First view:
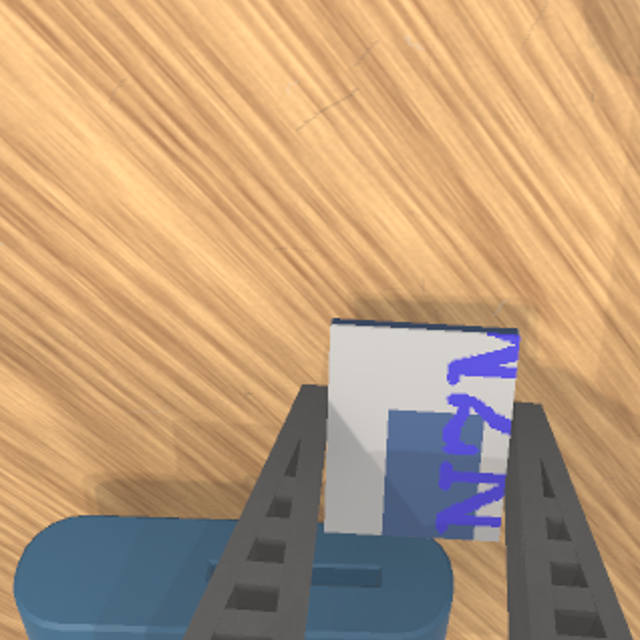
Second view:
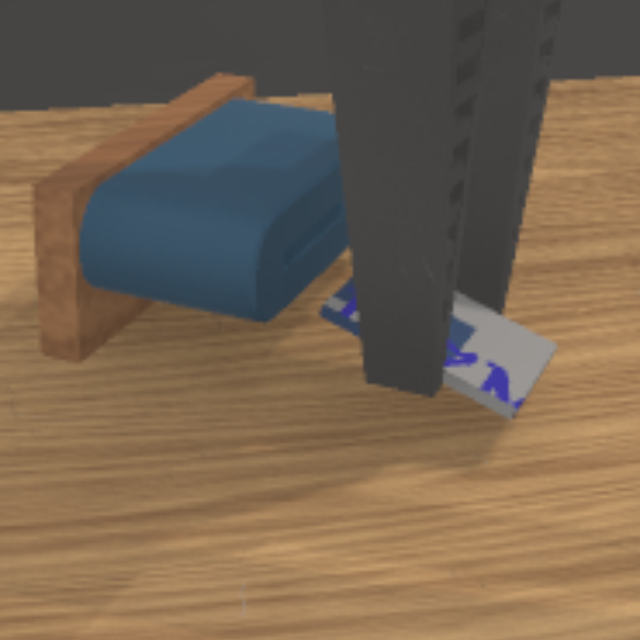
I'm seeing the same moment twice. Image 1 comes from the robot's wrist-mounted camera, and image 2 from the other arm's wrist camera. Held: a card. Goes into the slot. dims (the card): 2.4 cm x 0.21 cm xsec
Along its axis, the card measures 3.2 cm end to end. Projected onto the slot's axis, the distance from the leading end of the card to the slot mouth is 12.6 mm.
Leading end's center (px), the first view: (411, 533)
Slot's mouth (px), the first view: (294, 573)
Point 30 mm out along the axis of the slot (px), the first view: (293, 450)
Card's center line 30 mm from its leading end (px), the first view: (424, 340)
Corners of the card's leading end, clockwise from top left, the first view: (325, 523), (497, 533), (498, 542), (324, 532)
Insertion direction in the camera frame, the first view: [-0.06, 0.75, 0.66]
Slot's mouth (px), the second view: (315, 233)
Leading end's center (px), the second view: (349, 281)
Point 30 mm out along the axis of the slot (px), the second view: (491, 263)
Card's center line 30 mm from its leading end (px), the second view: (524, 375)
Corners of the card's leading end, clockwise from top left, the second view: (323, 303), (379, 250), (374, 260), (318, 315)
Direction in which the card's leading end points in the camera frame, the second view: [-0.86, -0.44, 0.25]
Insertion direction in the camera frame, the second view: [-0.92, -0.12, 0.37]
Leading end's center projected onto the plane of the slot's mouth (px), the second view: (274, 267)
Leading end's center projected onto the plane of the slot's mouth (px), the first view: (405, 580)

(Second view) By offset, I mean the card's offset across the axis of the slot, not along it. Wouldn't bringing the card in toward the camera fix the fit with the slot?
No

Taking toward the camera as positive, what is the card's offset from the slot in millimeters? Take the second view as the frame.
14.9 mm

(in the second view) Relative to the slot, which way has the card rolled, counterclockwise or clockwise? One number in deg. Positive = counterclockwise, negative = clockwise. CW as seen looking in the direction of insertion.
-3

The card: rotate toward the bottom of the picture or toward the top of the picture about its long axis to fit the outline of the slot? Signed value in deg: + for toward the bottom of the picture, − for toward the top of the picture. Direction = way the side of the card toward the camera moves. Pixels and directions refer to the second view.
3

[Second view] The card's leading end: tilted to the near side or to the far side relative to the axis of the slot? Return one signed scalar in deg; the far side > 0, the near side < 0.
-9

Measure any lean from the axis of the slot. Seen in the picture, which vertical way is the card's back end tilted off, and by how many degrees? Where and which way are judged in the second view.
Down, 18°

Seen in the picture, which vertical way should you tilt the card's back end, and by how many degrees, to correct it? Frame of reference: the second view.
Up, 18°

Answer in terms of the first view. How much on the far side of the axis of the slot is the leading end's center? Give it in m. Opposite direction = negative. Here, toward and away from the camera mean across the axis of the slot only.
-0.0002
